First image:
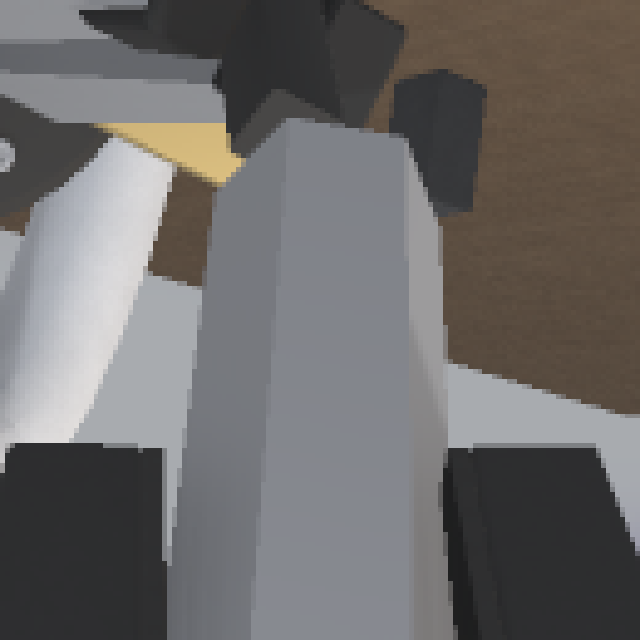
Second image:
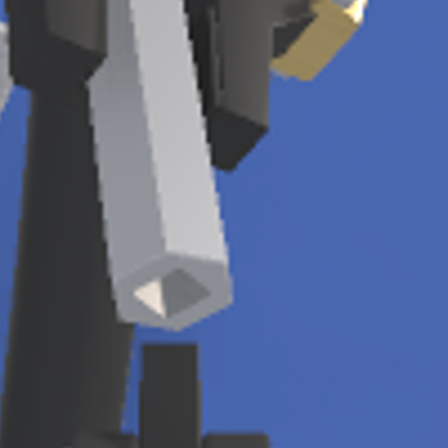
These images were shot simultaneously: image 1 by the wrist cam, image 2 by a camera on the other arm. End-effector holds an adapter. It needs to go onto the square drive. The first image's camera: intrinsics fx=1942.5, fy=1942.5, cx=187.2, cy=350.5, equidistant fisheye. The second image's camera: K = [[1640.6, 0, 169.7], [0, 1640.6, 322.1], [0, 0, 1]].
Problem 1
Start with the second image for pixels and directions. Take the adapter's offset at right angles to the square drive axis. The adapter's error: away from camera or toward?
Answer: Away from the camera.
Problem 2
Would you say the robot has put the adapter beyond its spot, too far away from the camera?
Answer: Yes
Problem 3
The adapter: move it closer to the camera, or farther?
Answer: Closer
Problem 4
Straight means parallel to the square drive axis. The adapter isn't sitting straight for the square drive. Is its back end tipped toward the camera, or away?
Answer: Toward
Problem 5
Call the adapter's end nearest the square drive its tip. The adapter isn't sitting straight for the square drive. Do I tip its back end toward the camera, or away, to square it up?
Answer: Away
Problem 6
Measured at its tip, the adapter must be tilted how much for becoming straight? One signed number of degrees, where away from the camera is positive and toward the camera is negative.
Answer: -2.6°
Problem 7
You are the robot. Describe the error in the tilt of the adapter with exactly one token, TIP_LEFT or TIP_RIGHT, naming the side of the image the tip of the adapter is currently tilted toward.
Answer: TIP_RIGHT
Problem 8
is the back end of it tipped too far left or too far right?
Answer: left
